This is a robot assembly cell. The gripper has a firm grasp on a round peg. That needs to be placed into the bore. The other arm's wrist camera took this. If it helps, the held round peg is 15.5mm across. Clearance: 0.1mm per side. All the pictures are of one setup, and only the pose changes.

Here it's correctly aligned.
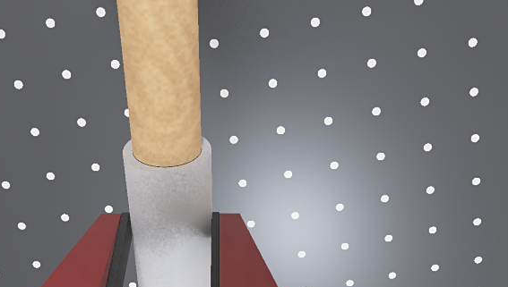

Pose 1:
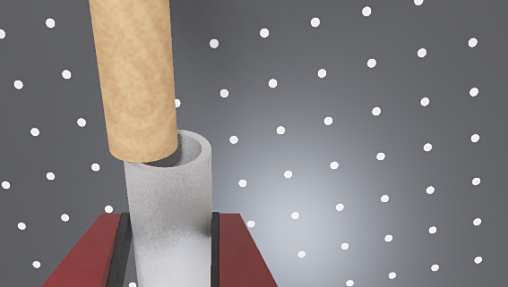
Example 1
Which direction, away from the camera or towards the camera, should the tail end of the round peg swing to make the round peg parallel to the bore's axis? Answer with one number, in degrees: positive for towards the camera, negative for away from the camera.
1

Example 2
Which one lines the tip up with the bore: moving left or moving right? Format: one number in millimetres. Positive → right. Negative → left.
5.2
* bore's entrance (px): (167, 149)
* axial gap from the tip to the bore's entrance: 0.3 mm

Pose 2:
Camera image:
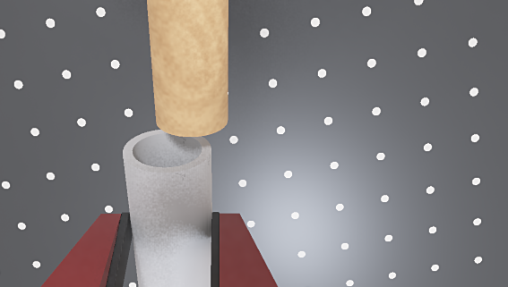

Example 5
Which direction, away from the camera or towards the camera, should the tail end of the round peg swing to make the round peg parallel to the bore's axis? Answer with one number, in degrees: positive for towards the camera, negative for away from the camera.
0

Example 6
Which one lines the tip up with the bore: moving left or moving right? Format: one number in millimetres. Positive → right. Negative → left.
-5.8
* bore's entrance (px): (167, 149)
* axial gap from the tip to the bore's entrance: 8.3 mm

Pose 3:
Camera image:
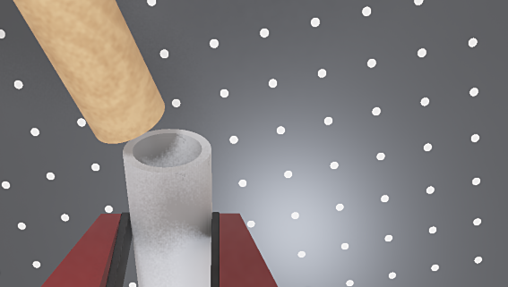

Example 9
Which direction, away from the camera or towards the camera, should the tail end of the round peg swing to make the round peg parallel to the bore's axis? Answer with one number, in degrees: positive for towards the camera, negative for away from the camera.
-7

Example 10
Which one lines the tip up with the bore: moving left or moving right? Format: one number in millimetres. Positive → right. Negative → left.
7.5
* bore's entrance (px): (167, 149)
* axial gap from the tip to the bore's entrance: 11.8 mm

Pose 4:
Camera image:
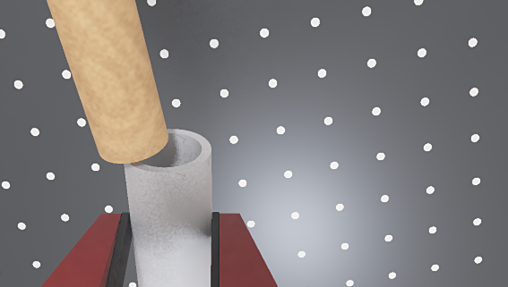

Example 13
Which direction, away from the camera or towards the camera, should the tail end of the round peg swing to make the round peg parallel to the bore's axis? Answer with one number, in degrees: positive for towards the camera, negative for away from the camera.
-2

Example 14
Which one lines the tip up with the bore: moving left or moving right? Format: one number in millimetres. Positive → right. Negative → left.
7.3
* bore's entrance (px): (167, 149)
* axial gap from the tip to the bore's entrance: 3.6 mm

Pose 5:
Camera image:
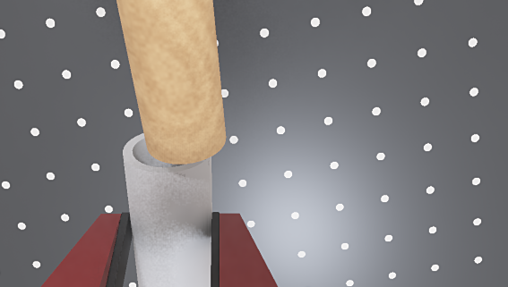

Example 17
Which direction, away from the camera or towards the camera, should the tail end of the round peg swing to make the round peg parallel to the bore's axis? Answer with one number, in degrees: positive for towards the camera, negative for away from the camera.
-4

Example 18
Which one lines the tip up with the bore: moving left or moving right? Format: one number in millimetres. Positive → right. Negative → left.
-4.1
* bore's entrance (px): (167, 149)
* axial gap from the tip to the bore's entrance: 10.8 mm

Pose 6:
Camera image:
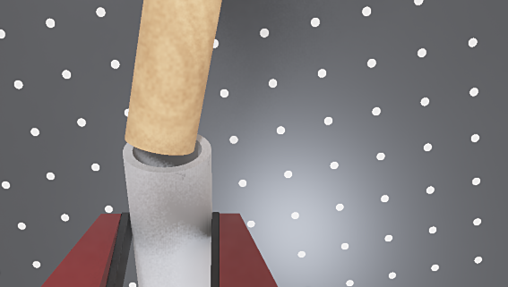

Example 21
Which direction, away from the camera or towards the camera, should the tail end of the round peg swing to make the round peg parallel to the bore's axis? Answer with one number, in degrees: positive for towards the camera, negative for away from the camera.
12

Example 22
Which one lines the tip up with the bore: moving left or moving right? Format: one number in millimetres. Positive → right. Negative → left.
1.5
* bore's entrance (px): (167, 149)
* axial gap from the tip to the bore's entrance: 2.5 mm

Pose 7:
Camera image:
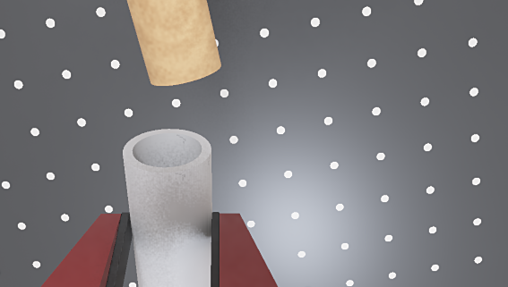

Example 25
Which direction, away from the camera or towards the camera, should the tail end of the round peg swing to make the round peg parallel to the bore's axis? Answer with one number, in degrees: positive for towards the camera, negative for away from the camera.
9

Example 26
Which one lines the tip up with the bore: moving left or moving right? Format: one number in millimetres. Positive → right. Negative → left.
-4.9
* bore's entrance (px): (167, 149)
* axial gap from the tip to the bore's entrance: 17.1 mm
